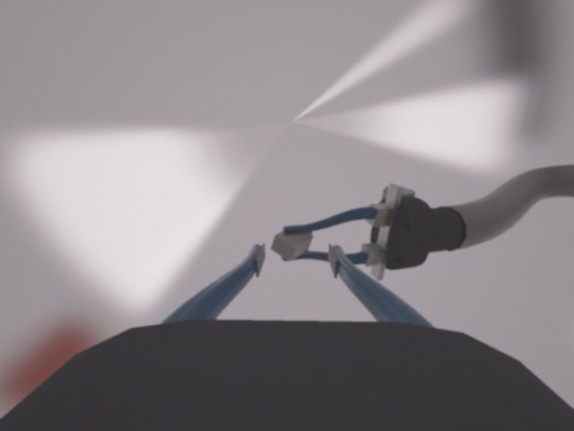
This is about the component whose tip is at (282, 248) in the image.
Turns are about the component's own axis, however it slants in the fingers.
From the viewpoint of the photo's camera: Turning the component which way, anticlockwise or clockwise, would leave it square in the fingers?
Anticlockwise
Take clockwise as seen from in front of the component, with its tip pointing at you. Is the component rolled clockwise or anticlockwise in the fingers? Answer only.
Clockwise
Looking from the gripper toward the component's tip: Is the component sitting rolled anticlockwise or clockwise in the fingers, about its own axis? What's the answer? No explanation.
Anticlockwise
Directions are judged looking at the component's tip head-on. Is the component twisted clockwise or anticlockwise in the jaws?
Clockwise
